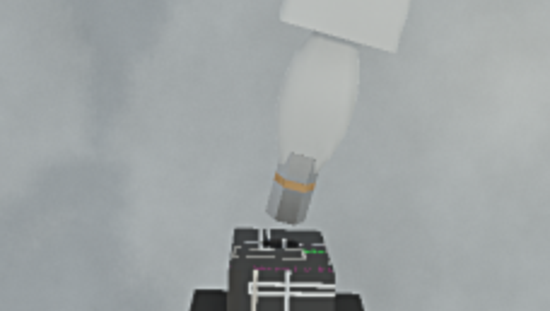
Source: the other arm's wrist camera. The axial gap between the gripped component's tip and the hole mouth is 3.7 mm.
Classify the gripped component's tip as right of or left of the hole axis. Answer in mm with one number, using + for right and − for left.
0.5
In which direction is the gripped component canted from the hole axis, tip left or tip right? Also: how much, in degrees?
left, 12°
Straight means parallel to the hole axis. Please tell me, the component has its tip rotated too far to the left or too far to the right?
Too far to the left.
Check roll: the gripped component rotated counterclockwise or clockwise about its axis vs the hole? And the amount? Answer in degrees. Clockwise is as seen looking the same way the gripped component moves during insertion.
Hard to tell from this view: probably between 10° clockwise and 18° counterclockwise. A closer look or another angle would help.
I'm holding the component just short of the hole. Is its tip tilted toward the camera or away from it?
Away from the camera.
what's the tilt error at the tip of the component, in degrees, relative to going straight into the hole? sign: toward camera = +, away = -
-7°
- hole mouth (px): [281, 243]
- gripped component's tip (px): [284, 217]
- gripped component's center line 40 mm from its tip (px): [340, 17]
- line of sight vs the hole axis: 76°
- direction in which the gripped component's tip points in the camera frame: [-0.28, 0.92, 0.26]
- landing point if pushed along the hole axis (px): [283, 235]
